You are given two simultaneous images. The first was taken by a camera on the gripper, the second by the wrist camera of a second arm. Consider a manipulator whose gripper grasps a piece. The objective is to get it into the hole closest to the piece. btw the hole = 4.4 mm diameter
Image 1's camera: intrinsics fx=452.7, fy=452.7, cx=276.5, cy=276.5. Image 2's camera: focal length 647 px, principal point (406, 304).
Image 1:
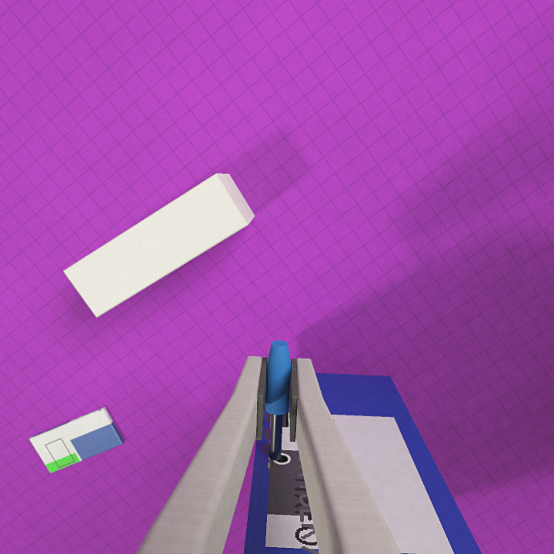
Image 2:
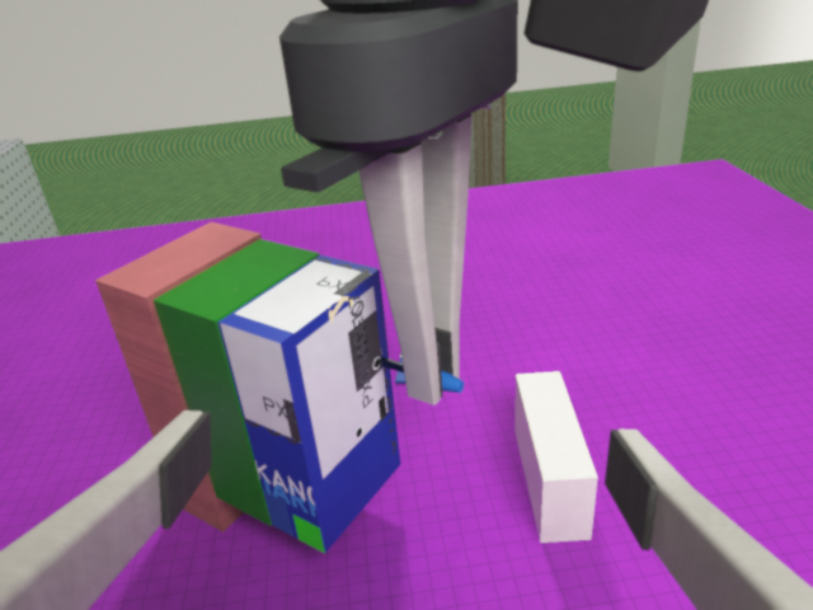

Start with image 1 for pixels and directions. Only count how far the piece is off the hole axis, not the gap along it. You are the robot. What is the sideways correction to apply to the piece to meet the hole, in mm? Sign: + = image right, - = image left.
+2 mm
